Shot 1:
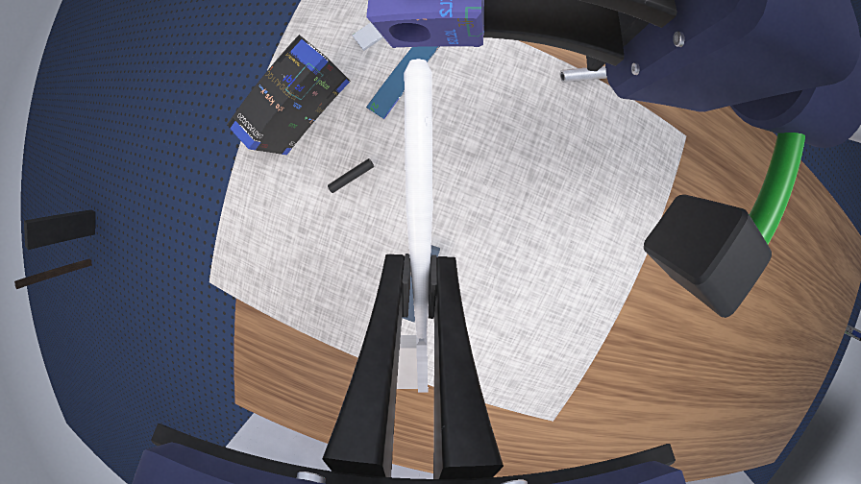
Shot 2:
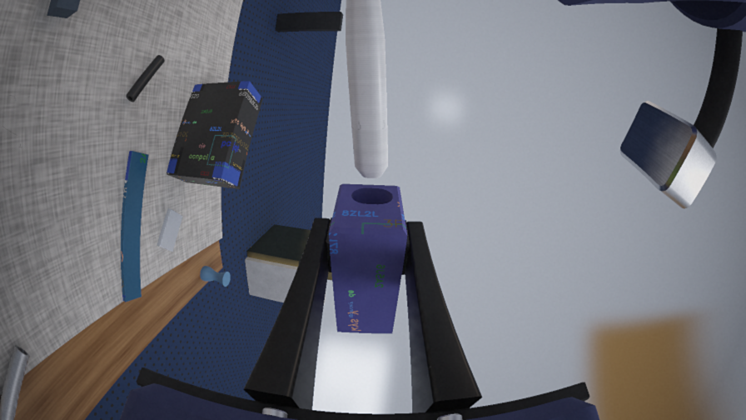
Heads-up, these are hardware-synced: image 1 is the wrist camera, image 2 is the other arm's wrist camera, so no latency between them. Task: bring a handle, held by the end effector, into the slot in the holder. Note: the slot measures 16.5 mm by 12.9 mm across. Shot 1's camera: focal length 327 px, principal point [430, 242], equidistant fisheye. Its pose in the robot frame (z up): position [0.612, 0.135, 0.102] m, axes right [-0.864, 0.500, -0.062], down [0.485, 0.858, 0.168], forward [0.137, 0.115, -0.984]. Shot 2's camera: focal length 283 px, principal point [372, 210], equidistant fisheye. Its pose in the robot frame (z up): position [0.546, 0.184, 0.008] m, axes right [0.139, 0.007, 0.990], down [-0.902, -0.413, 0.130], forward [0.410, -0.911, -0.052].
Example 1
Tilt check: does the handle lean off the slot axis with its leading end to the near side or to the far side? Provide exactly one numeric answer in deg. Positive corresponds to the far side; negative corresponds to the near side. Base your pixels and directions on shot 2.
3
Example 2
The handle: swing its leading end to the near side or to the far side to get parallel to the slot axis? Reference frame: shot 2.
Near side
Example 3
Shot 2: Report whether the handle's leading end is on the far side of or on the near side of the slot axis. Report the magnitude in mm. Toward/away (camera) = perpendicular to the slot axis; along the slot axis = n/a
3 mm to the near side
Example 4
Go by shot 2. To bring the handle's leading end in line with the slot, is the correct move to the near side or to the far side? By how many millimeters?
3 mm to the far side
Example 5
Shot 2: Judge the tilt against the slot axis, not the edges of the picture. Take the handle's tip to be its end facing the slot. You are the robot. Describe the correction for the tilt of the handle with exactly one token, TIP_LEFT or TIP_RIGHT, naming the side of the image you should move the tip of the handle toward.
TIP_LEFT
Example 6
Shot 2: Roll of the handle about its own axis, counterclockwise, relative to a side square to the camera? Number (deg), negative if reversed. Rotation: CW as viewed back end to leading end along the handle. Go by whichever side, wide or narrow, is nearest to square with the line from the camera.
-13
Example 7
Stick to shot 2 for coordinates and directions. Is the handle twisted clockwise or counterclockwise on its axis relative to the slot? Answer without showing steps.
Clockwise
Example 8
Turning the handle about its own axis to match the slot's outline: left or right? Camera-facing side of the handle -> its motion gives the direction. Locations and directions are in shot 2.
Right
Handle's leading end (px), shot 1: [418, 62]
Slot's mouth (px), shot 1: [410, 33]
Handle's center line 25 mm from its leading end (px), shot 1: [418, 137]
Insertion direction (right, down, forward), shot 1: [0.05, -0.98, -0.21]
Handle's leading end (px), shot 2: [371, 174]
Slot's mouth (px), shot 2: [372, 195]
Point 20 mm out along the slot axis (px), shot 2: [374, 148]
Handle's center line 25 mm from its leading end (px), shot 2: [368, 108]
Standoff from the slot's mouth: 11 mm
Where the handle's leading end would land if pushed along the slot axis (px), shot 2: [370, 199]
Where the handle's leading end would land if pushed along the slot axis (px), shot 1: [419, 33]
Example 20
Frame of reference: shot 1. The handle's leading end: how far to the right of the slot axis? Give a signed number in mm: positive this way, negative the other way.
3
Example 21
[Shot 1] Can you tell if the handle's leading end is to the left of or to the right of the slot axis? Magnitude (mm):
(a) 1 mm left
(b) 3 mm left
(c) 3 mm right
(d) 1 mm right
c
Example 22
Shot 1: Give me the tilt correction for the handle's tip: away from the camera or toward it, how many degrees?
Away from the camera, 4°
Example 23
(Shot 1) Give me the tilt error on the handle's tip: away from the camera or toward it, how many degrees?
Toward the camera, 4°
